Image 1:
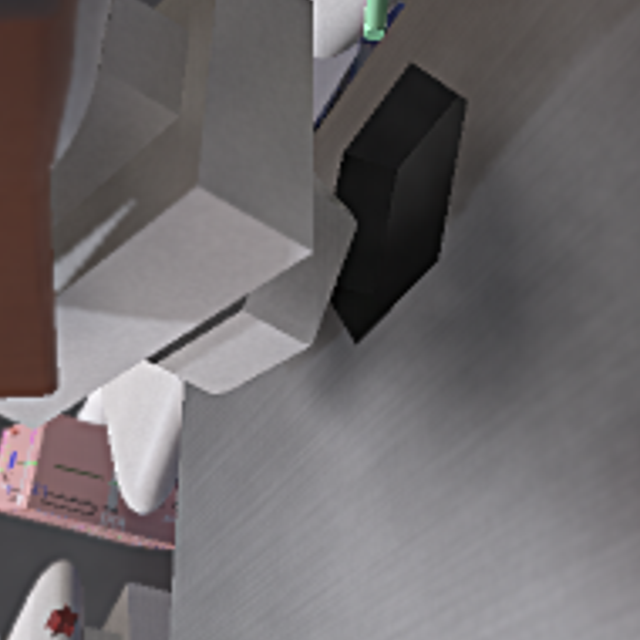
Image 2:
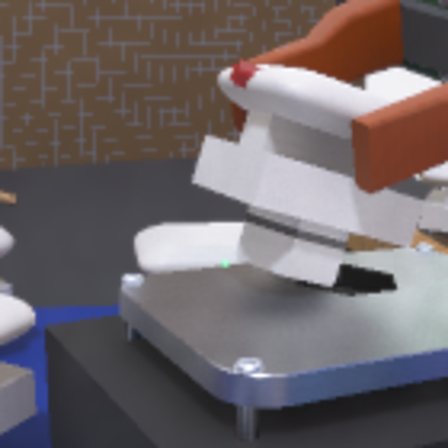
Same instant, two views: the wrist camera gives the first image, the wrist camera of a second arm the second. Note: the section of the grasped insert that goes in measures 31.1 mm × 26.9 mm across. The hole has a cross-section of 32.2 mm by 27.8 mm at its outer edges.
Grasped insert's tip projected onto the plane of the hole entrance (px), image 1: (302, 289)
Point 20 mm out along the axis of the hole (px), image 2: (351, 209)
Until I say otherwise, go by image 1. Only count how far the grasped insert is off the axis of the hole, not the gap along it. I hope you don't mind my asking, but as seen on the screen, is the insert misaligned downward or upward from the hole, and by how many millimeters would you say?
Downward, 13 mm
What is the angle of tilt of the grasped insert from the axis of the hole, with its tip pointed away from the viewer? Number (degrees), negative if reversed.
+11
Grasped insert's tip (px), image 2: (283, 269)
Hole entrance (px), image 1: (384, 199)
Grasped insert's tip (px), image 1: (269, 280)
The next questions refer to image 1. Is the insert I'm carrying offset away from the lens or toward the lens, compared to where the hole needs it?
It's offset away from the lens.
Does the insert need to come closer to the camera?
Yes.
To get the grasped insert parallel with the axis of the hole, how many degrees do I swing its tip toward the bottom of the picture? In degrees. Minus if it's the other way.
-12
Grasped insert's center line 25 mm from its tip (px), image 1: (101, 187)
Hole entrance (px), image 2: (346, 278)
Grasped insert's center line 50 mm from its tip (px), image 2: (338, 90)
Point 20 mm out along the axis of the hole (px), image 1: (210, 148)
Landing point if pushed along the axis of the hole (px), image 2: (282, 284)
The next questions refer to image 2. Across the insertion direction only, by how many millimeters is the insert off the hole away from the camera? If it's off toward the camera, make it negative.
-10 mm
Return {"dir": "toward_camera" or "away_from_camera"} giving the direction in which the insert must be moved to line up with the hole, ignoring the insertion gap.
{"dir": "away_from_camera"}
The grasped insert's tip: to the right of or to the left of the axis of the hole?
Left
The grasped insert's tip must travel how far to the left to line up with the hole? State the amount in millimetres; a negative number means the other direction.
-17
